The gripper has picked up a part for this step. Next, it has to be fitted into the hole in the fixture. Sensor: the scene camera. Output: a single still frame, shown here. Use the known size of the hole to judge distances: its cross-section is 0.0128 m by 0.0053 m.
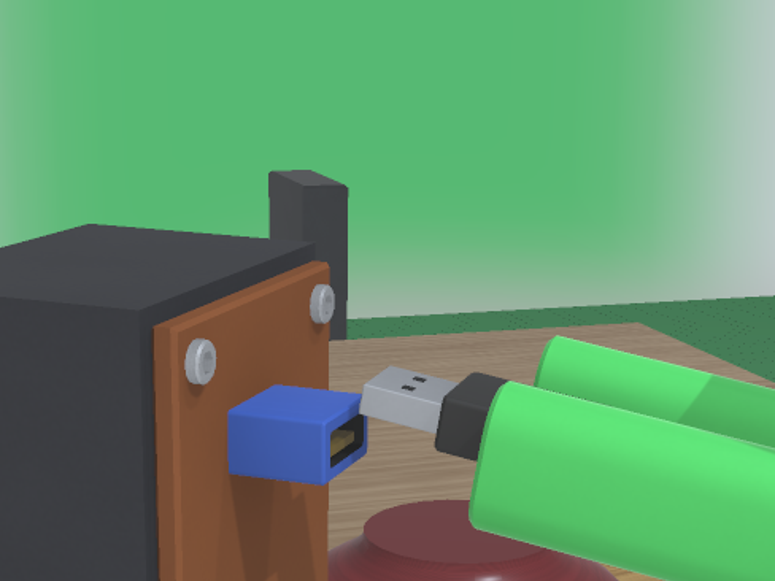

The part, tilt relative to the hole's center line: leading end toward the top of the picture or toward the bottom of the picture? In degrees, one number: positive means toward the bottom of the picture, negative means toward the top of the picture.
-8

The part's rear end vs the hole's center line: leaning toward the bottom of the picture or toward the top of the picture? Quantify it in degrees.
down, 8°

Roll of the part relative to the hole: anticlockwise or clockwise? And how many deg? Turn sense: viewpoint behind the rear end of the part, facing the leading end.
0°

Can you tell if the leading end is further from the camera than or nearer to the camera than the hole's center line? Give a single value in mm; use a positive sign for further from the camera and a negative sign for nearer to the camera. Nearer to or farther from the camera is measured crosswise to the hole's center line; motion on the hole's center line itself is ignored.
3.5

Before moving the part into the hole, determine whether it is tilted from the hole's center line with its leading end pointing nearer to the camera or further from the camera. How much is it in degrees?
nearer, 5°

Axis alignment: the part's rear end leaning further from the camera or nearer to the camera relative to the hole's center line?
further
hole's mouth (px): [347, 439]
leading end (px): [373, 388]
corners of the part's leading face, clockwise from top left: [362, 383], [389, 364], [384, 393], [357, 414]
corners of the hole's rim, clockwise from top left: [330, 432], [363, 410], [363, 445], [329, 469]
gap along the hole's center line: 1.9 mm
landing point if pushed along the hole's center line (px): [361, 387]
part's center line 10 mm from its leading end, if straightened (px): [440, 396]
